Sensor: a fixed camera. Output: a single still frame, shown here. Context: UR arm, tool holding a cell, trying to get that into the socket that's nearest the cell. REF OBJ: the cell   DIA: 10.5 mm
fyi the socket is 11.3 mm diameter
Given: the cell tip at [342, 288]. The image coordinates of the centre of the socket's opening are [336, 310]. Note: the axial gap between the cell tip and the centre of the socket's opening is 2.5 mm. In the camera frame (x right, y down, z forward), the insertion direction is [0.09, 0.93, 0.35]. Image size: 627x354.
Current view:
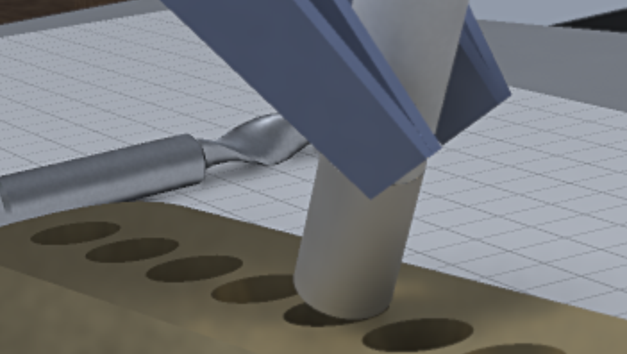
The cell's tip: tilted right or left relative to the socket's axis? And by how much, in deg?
Left, 15°
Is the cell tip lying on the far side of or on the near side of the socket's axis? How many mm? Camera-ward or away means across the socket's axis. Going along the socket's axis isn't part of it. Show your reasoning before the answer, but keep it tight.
Tip at [342, 288], socket at [336, 310]
Gap along the axis ≈ 2.5 mm
Pushed straight in, it lands at [345, 311]
Its miss has a component of 1.7 px to the near side
Scale that way ≈ 2.63 px/mm
Offset = 1.7 / 2.63 = 0.6 mm
Final answer: Near side, 0.6 mm
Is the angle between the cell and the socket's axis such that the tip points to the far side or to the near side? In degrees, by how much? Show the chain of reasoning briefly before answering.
If it were straight, the cell would be seen about 75° from end-on
It's seen about 51° from end-on
Its tail end leans 75 - 51 = 24° to the near side, so its tip points to the far side
Final answer: Far side, 24°
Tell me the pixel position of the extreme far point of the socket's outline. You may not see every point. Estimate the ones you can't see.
[334, 296]
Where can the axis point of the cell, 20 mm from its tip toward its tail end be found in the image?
[379, 133]
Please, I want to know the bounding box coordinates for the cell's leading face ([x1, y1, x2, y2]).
[295, 257, 390, 320]
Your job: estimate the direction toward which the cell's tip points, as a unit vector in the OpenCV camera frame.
[-0.23, 0.71, 0.67]
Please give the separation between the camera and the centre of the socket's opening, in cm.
22.4 cm
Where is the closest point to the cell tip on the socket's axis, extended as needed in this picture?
[333, 288]
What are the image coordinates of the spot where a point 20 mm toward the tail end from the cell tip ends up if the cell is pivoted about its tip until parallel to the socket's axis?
[320, 98]
